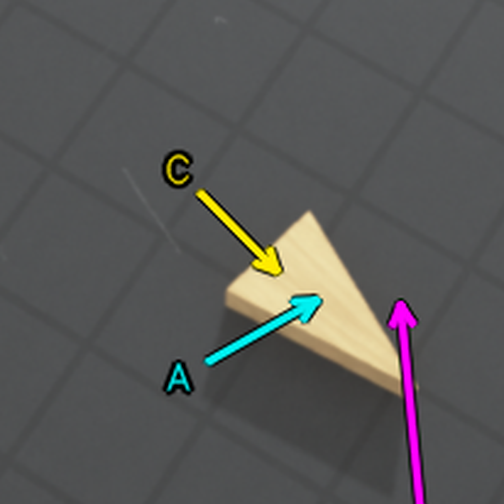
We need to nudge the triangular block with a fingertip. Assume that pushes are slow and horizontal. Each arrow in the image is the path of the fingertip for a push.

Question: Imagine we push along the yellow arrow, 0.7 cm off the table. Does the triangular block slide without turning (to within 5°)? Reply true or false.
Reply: true
